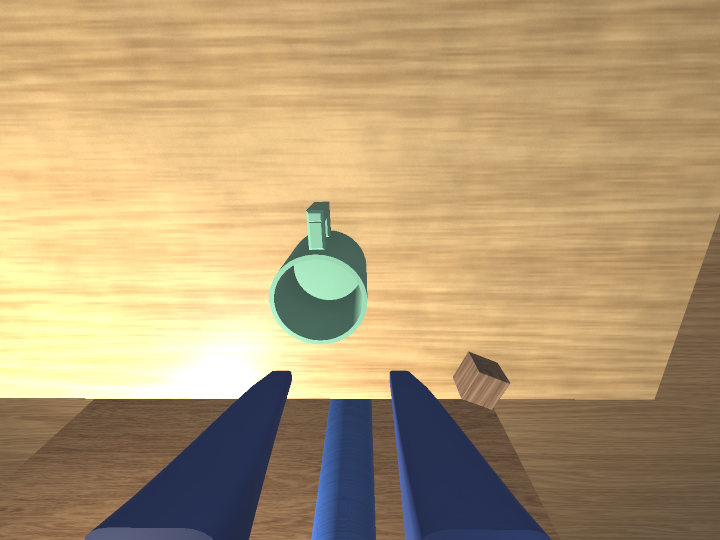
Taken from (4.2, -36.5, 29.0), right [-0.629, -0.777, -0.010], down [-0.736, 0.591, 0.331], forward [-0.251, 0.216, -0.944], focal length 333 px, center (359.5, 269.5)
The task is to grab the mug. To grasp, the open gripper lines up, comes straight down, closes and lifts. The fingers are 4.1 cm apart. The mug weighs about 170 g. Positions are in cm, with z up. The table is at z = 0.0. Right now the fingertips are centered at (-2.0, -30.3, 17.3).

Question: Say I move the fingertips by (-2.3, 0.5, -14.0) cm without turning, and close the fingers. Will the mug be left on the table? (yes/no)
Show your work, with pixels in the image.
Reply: Open fingertips: (339, 291) and (388, 291)
Their height above the table: 3.3 cm
Way in: clear.
The fingers overlap it by 4.3 cm from their tips.
Width at the pads: 0.7 cm
Once gripped, the pads press on it head-on.
Weight: about 170 g
Center of mass: (324, 272), 3.6 cm horizontally from the middle of where it's gripped
The pads can hold that.
Answer: no
